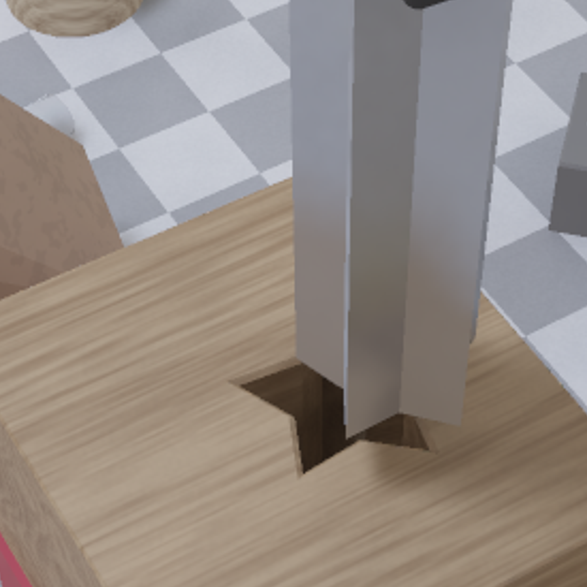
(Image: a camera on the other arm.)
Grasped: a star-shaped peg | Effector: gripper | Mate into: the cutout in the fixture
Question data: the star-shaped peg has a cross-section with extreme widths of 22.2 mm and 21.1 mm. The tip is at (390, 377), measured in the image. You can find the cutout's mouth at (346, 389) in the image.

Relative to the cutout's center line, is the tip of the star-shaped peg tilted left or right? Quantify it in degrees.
0 deg

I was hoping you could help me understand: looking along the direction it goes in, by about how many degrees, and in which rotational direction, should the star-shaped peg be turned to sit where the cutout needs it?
5° counterclockwise

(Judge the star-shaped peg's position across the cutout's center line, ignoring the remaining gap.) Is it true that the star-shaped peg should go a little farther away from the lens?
Yes

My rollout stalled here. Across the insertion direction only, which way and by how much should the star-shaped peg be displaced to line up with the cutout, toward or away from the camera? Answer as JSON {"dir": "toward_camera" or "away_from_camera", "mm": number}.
{"dir": "away_from_camera", "mm": 3}
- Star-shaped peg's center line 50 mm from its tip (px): (406, 57)
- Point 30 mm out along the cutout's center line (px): (349, 223)
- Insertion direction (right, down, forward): [-0.01, 0.57, 0.82]
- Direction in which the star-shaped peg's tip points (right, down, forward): [-0.01, 0.57, 0.82]
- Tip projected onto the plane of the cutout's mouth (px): (388, 412)
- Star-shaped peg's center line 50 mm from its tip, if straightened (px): (406, 57)
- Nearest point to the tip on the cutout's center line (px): (346, 354)
